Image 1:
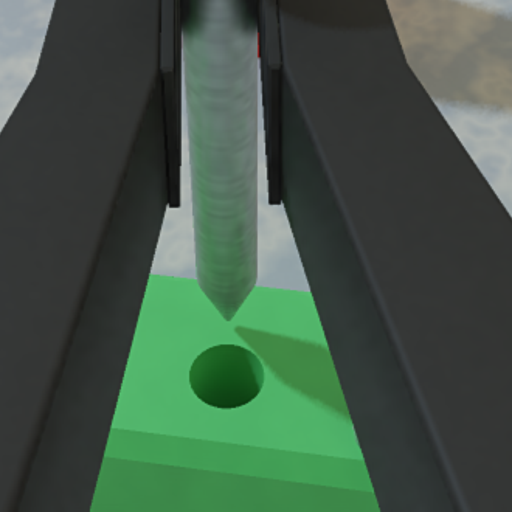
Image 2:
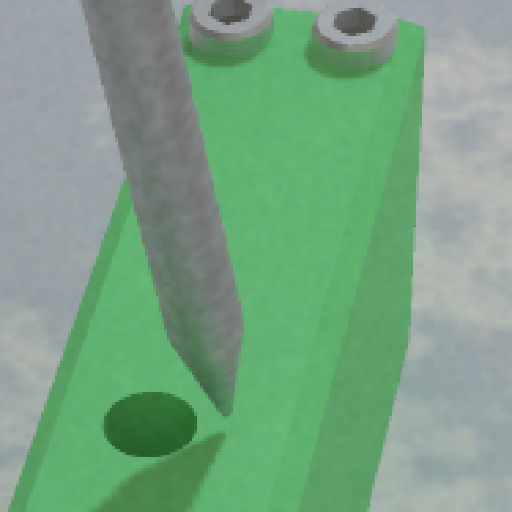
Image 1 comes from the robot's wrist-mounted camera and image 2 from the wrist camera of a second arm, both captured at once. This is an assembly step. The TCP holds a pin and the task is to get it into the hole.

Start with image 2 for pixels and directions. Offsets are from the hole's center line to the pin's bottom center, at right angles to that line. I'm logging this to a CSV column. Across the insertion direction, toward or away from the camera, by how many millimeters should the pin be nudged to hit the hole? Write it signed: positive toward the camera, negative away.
-0.6
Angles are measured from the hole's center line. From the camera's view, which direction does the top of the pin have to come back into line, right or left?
Right
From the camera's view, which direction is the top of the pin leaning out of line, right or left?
Left
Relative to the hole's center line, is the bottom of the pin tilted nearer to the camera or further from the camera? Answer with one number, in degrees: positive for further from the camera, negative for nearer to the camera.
0
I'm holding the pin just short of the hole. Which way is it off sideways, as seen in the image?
Right.
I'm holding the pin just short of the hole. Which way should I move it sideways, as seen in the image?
Left.
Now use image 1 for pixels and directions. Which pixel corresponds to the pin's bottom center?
(228, 316)
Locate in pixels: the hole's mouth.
(226, 375)
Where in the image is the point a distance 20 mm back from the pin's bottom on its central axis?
(224, 204)
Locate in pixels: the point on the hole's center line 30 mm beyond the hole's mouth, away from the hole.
(216, 149)
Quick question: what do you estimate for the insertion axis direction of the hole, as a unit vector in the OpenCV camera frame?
[0.04, 0.76, 0.65]
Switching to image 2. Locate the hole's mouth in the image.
(150, 424)
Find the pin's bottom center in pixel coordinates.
(226, 413)
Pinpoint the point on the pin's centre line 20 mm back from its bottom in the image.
(172, 189)
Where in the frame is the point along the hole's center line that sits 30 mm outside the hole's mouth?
(133, 68)
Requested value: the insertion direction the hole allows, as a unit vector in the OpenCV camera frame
[0.07, 0.59, 0.80]
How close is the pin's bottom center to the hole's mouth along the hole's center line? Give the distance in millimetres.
1.3 mm
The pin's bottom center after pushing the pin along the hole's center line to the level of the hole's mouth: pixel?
(226, 426)
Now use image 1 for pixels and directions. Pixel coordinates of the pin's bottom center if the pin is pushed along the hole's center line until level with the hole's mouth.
(228, 325)
